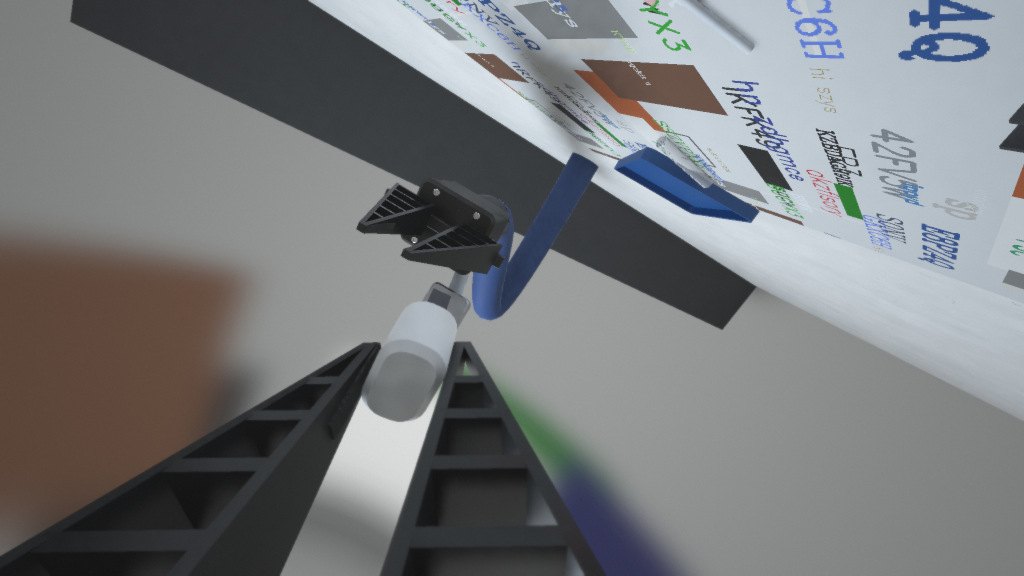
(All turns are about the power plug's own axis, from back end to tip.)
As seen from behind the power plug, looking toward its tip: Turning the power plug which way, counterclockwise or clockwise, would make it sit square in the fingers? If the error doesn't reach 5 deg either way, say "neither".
Counterclockwise
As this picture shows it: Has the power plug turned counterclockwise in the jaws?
No
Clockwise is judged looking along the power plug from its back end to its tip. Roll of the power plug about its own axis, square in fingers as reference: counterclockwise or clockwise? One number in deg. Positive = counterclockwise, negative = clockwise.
-29
